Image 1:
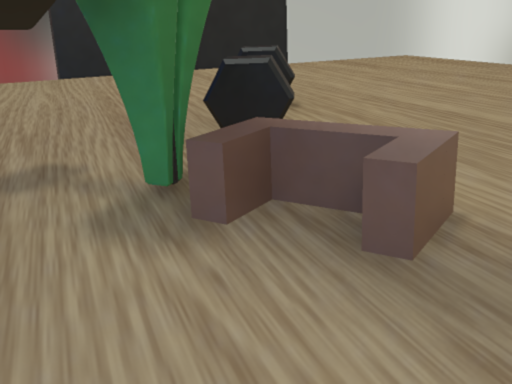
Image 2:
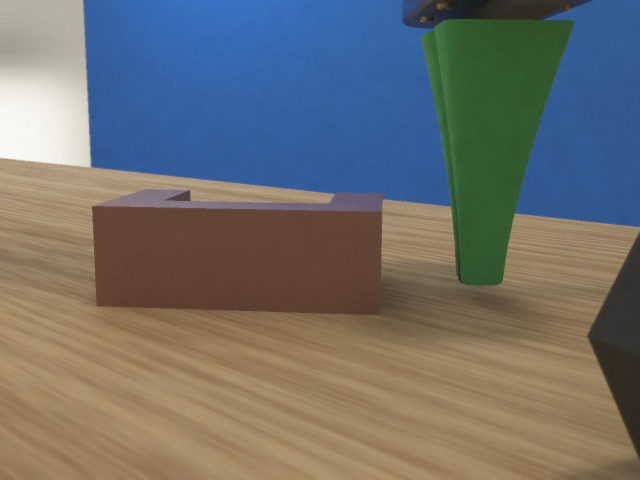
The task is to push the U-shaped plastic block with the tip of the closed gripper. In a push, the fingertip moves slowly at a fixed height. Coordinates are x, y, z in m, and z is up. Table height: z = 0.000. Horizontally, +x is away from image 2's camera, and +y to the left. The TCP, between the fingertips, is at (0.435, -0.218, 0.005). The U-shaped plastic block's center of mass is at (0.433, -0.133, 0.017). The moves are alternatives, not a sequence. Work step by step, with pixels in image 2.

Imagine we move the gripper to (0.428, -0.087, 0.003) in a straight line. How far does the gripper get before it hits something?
Path of the gripper's tip: (478, 281) to (118, 289)
Height above the table: 0.005 m to 0.003 m
After 0.025 m, a finger hits the U-shaped plastic block at (382, 199).
Answer: About 0.025 m

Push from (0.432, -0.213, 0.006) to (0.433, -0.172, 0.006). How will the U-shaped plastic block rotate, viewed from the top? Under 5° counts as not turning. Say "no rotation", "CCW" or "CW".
Center of mass: (247, 248)
Path: (467, 281) to (354, 280)
Looking along the push, its line passes 0.001 m right of the center of mass.
That leaves almost no lever to turn it.
Answer: no rotation

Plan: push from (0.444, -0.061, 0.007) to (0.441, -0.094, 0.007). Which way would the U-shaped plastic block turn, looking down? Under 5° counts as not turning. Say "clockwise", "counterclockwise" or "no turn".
Center of mass: (247, 248)
Path: (60, 270) to (145, 272)
Looking along the push, its line passes 0.004 m left of the center of mass.
That leaves almost no lever to turn it.
Answer: no turn

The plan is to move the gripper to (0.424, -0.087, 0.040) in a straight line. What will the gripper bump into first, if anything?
Path of the gripper's tip: (478, 281) to (111, 187)
Height above the table: 0.005 m to 0.040 m
After 0.028 m, a finger hits the U-shaped plastic block at (380, 200).
Answer: The U-shaped plastic block
